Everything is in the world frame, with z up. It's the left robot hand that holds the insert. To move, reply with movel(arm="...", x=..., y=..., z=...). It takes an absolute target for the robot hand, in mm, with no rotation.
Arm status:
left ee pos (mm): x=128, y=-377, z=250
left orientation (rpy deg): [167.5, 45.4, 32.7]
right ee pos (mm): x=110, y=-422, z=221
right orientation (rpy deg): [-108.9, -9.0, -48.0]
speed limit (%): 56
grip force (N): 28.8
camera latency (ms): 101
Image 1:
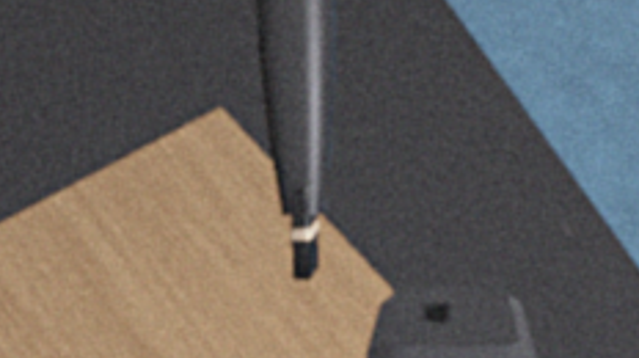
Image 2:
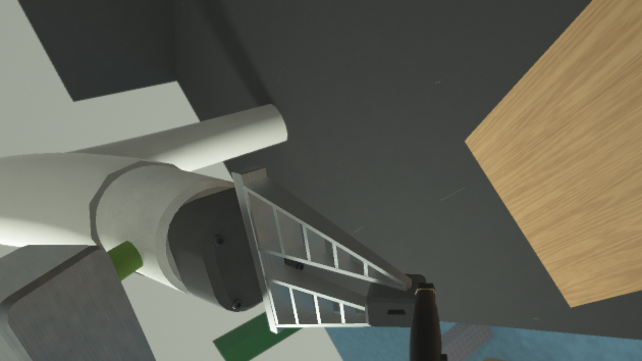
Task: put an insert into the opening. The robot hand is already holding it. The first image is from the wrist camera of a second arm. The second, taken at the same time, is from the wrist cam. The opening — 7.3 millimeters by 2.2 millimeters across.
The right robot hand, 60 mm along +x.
movel(arm="right", x=170, y=-422, z=221)
